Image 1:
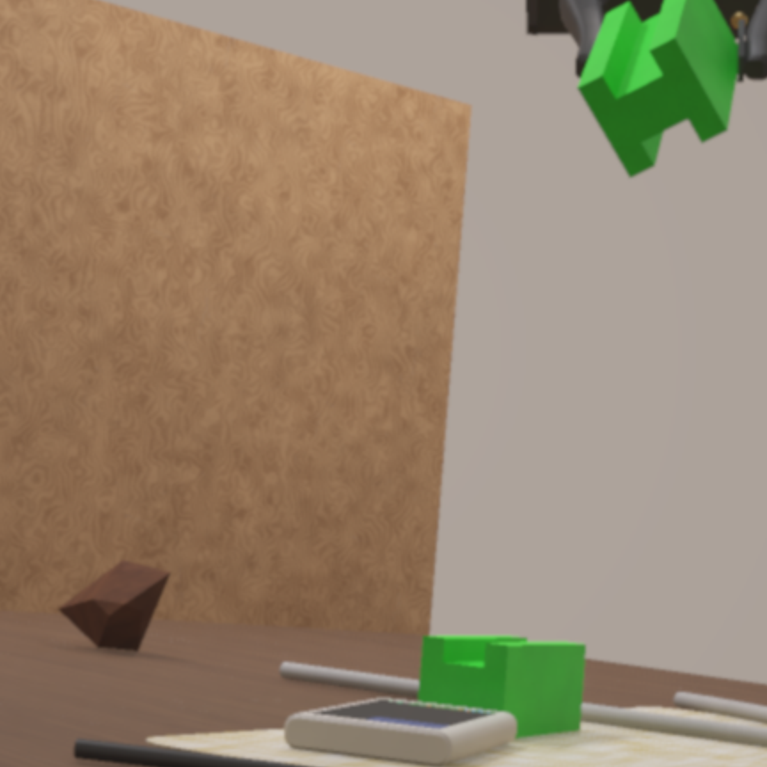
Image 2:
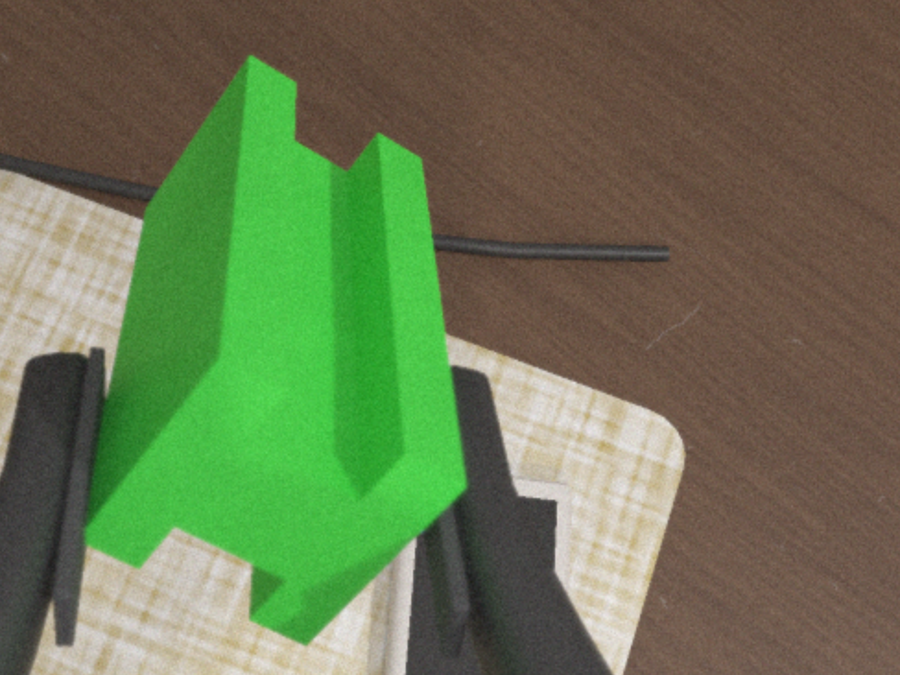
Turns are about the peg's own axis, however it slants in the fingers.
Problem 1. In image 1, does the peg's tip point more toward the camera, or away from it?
toward
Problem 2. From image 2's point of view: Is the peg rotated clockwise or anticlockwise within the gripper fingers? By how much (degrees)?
29.5° clockwise
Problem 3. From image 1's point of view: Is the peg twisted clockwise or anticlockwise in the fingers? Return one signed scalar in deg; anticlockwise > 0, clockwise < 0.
29.5
